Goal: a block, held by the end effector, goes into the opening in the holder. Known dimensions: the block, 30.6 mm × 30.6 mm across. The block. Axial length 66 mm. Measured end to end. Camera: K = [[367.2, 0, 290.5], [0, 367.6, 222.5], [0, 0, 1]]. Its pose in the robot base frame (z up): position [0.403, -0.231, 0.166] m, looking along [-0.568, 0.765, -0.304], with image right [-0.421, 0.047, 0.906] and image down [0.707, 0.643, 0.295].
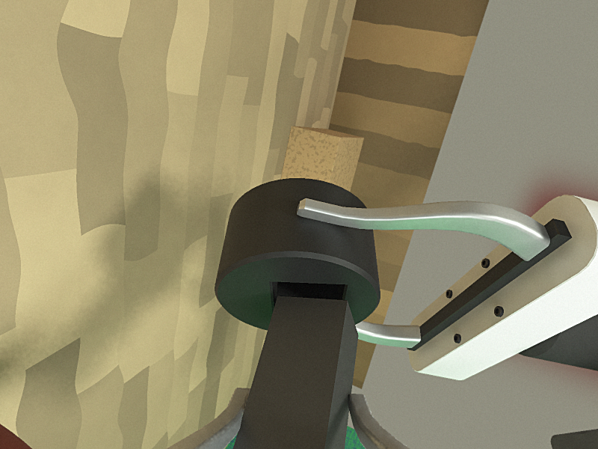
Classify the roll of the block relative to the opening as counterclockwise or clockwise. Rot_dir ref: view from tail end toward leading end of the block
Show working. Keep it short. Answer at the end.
Across its leading end, its midline runs from (287, 312) to (353, 318)
Matched to the opening, that would run from (286, 308) to (353, 322)
So it's rolled about 16° counterclockwise
Answer: counterclockwise
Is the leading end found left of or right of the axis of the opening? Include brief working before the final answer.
Leading end at (319, 315), opening at (307, 301)
Gap along the axis ≈ 6.2 mm
Pushed straight in, it lands at (319, 303)
Its miss has a component of 12.1 px right
Scale that way ≈ 2.19 px/mm
Offset = 12.1 / 2.19 = 5.5 mm
Answer: right
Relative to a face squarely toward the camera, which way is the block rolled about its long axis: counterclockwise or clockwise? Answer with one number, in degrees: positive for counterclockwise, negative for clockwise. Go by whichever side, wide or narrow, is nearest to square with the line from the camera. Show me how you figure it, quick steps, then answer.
Across its leading end, its midline runs from (287, 312) to (353, 318)
Square to the camera, that would run from (286, 307) to (353, 323)
So it's rolled about 18° counterclockwise
Answer: 18
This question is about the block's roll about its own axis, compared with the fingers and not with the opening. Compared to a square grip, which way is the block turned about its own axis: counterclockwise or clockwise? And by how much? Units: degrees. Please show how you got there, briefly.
Across its leading end, its midline runs from (287, 312) to (353, 318)
Square in the fingers, that would run from (286, 308) to (353, 322)
So it's rolled about 16° counterclockwise
Answer: counterclockwise, 16 degrees
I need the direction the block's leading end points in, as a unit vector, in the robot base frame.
[-0.98, 0.01, -0.20]
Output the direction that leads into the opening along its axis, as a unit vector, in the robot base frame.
[-0.93, 0.00, -0.37]
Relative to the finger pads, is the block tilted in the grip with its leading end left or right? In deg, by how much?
right, 10 degrees
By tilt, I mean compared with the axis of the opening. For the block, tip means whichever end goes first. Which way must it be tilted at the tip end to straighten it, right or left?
left
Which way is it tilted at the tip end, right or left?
right
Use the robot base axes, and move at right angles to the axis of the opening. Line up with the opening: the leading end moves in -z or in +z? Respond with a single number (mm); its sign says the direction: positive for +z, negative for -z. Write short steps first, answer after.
Move right ≈ -5.6 mm, along [-0.37, 0.01, 0.93]
Move away from the camera ≈ -0.8 mm, along [0.00, 1.00, -0.01]
z: -5.6 × 0.93 + -0.8 × -0.01 = -5.2 mm
Answer: -5.2
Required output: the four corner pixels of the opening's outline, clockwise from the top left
(271, 282), (345, 285), (338, 318), (274, 315)
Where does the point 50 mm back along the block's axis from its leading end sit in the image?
(294, 440)
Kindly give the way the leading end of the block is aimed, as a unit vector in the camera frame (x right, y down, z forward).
[0.23, -0.74, 0.63]
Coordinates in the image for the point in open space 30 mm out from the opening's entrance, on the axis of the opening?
(305, 368)
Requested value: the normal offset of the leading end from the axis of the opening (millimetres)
5.6 mm
